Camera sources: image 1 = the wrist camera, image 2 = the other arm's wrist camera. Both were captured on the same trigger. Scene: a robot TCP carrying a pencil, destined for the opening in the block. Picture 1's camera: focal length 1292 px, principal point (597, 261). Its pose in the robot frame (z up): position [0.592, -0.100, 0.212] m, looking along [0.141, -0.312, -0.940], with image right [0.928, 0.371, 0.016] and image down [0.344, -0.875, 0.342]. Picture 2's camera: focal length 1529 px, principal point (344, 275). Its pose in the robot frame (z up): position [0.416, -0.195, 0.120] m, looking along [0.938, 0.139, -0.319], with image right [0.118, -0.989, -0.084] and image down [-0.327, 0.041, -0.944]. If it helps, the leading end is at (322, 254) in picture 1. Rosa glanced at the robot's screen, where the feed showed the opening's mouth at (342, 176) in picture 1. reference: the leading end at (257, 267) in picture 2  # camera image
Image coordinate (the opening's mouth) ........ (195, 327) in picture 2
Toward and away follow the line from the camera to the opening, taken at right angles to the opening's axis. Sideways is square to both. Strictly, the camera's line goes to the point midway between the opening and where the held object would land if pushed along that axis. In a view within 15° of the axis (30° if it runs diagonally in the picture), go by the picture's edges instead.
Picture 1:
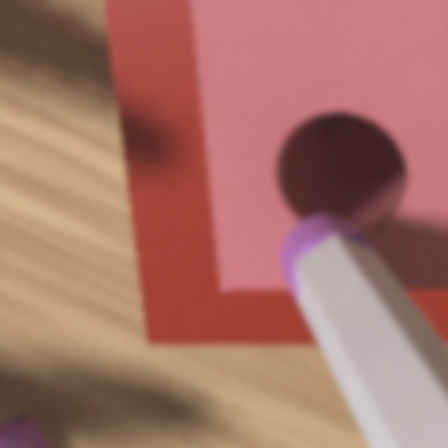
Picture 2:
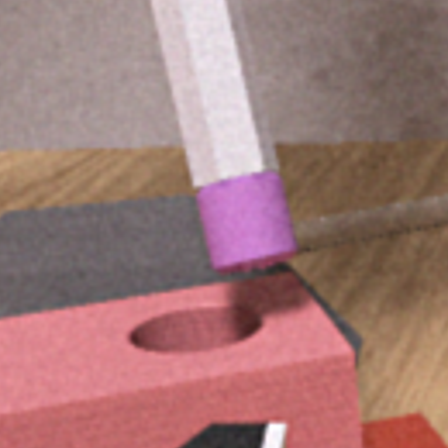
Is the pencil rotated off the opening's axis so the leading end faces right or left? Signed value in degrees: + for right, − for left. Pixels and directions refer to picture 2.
6
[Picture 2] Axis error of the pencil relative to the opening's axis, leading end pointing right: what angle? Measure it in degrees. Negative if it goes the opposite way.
6
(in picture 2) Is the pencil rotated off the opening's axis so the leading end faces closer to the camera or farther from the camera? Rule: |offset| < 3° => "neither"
Closer
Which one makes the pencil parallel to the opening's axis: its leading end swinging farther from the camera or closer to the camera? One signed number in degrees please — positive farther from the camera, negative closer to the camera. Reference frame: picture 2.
19
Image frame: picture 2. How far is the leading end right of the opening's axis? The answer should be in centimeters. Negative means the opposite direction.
0.80
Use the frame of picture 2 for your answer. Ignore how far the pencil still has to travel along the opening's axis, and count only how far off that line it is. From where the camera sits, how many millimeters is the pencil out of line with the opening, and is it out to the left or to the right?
8.0 mm, to the right
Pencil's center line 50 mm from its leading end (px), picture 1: (415, 403)
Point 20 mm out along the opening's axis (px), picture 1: (311, 227)
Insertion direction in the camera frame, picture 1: [-0.02, -0.34, 0.94]
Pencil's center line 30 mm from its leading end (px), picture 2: (199, 17)
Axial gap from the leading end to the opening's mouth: 0.67 cm
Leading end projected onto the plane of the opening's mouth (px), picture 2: (263, 320)
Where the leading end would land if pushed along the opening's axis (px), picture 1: (332, 236)
